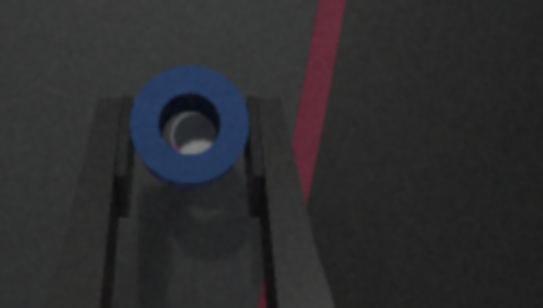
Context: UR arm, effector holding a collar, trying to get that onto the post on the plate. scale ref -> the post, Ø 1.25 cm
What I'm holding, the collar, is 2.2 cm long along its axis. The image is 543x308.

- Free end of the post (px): [196, 135]
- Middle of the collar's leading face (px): [189, 138]
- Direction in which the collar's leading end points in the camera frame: [0.00, 0.14, 0.99]
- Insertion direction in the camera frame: [0.02, 0.03, 1.00]
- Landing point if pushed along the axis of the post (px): [189, 138]
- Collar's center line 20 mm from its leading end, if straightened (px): [187, 135]
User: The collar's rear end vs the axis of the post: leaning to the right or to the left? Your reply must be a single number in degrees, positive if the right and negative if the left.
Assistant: +1
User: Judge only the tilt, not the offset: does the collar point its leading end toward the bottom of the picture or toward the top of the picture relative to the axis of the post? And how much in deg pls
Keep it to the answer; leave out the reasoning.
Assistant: Down, 7°
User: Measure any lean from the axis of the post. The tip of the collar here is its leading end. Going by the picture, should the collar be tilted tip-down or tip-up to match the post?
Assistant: tip-up
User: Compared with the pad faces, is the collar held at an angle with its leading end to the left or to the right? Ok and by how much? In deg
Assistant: 0°
